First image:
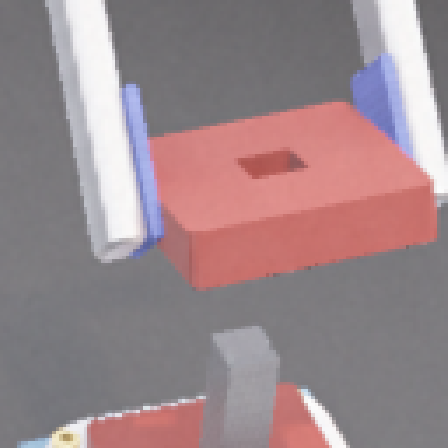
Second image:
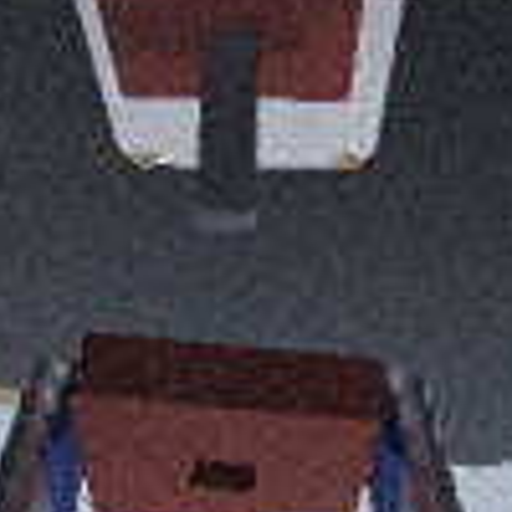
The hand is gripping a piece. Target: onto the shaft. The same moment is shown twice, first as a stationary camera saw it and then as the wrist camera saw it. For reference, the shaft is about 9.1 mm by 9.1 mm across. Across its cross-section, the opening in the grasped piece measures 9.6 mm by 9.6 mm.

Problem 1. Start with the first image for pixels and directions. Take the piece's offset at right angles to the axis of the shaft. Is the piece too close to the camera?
Yes.
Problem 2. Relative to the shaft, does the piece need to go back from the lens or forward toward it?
Back from the lens, 3 mm.
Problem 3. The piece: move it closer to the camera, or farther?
Farther
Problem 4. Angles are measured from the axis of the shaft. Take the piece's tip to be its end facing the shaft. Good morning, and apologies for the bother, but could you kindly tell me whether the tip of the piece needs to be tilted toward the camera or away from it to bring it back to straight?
Away
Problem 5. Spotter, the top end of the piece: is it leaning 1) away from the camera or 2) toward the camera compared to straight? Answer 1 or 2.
1
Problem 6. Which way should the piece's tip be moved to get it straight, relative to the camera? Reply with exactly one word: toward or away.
away
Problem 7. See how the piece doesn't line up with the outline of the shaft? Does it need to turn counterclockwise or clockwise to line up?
counterclockwise
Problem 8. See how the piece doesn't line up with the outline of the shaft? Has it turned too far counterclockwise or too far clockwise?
clockwise
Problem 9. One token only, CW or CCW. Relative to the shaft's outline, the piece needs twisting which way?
CCW
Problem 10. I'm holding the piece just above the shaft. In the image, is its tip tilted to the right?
Yes
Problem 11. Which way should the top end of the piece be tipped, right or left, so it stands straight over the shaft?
It should be tipped right.
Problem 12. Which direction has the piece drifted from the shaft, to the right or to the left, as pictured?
It has drifted to the right.
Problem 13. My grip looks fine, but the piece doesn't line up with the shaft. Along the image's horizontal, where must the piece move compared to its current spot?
To the left of it.
